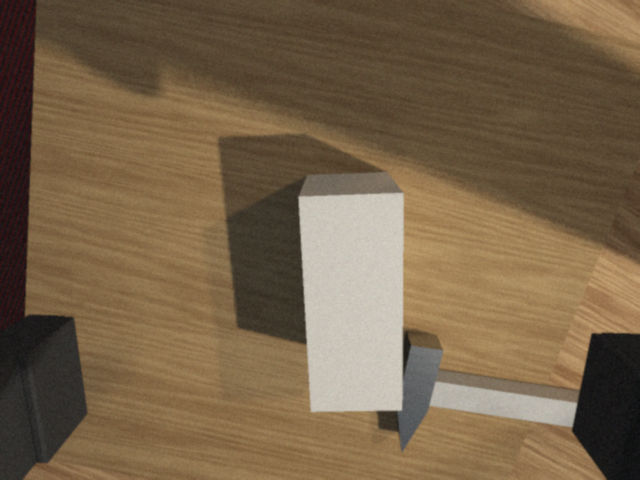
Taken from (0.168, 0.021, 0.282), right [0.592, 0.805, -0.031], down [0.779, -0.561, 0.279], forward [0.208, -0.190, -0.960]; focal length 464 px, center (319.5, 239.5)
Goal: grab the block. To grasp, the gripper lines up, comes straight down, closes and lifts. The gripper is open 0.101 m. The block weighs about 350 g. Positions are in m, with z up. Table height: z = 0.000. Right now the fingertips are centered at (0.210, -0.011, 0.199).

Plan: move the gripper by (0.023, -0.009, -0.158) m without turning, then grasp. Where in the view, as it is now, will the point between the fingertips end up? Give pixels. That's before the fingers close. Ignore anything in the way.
(343, 250)

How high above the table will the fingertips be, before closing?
0.041 m

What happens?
It's held firmly, and lifts cleanly.

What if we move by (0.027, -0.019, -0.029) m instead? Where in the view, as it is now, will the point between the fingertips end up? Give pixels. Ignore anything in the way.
(330, 418)

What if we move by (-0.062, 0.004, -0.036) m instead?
(196, 104)

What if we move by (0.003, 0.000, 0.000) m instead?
(336, 385)

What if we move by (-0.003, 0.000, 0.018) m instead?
(316, 422)

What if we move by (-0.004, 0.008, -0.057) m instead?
(345, 251)

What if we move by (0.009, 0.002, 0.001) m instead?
(360, 405)

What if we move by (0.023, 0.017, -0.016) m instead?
(440, 369)

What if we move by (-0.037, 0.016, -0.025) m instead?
(292, 165)
